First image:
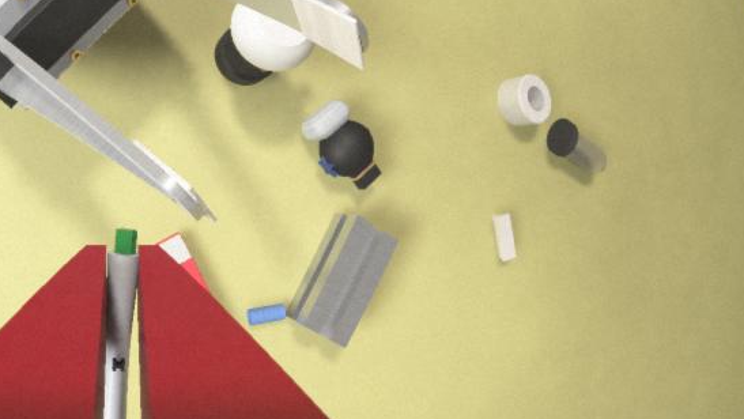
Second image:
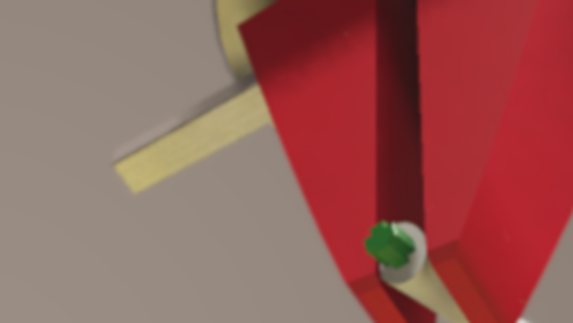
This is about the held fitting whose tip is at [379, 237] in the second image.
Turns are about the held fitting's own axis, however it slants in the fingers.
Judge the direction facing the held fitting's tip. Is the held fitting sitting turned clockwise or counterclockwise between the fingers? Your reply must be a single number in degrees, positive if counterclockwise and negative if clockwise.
6
